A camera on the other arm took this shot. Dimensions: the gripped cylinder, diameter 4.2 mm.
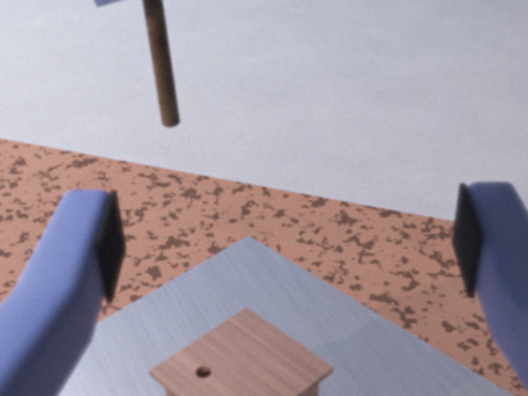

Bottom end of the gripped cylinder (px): [171, 124]
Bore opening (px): [203, 372]
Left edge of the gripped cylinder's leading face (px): [164, 125]
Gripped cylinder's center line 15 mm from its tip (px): [161, 59]
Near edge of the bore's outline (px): [203, 378]
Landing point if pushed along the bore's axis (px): [187, 370]
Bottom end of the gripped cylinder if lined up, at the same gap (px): [191, 126]
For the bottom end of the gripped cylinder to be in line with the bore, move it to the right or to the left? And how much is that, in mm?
Right, 4 mm
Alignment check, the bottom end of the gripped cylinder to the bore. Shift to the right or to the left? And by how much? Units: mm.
Right, 4 mm
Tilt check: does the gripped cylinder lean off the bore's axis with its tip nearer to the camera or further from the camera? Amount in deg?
Nearer, 4.1 degrees
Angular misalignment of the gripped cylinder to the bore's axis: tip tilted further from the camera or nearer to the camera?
Nearer
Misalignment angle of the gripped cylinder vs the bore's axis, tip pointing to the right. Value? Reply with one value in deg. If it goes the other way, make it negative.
+4.5
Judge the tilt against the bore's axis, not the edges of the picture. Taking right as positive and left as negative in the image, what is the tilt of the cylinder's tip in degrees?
4.5°
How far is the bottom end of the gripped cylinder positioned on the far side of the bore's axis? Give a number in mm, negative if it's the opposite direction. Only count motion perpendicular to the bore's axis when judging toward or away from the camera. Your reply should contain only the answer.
+1
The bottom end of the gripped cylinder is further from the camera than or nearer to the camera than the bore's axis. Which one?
Further
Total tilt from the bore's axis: 6.1 degrees
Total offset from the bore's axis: 5 mm
